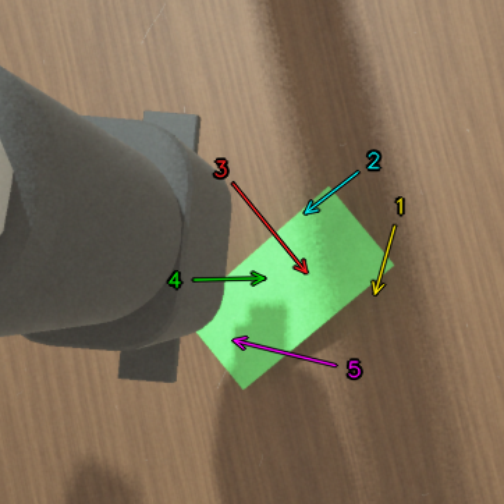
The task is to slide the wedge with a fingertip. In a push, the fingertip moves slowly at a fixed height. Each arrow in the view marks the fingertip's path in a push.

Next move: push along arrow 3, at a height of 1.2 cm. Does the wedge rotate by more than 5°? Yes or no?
No

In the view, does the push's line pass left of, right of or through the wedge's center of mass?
Through it

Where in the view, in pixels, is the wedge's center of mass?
[306, 274]

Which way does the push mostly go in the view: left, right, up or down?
down

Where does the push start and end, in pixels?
From [233, 183] to [306, 272]
